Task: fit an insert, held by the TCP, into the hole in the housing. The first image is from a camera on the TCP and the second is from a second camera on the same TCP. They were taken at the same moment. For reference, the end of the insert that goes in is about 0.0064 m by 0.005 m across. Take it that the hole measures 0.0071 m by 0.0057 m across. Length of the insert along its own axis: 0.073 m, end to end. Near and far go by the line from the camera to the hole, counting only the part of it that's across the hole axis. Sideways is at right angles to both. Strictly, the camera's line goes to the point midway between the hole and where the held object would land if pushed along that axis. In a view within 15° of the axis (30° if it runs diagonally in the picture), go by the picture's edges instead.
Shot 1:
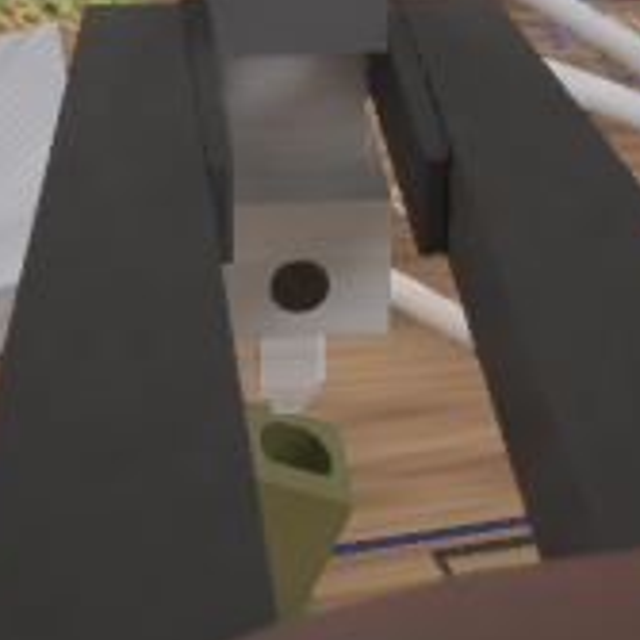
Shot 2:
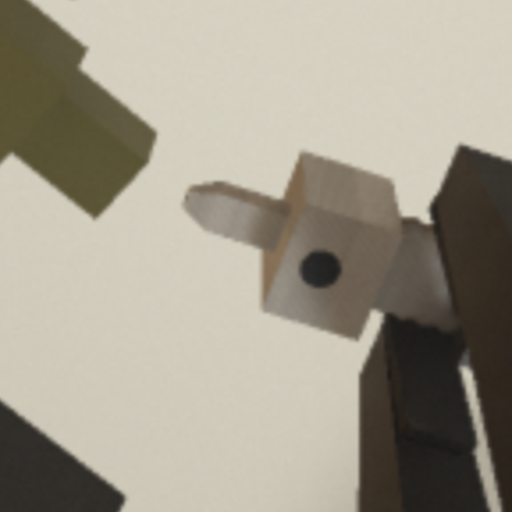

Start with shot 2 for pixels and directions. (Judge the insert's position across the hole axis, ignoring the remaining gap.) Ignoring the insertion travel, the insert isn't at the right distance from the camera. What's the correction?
Move it farther from the camera.
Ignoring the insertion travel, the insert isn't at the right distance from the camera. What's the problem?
It's too close to the camera.
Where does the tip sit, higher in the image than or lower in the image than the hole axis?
higher
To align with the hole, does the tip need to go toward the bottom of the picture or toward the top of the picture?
down
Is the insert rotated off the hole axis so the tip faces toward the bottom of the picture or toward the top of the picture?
down
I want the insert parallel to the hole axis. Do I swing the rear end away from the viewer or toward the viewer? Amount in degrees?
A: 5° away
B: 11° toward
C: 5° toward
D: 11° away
A
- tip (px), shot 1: (286, 407)
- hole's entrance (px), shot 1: (296, 450)
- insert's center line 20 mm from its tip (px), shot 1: (289, 206)
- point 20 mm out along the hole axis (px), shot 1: (381, 273)
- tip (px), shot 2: (186, 197)
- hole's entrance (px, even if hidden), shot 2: (127, 175)
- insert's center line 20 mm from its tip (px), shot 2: (337, 245)
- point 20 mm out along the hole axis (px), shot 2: (247, 272)
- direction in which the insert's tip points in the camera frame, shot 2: [-0.93, -0.33, -0.14]
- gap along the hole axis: 7 mm
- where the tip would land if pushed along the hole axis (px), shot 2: (145, 163)
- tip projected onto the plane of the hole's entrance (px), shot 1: (258, 466)
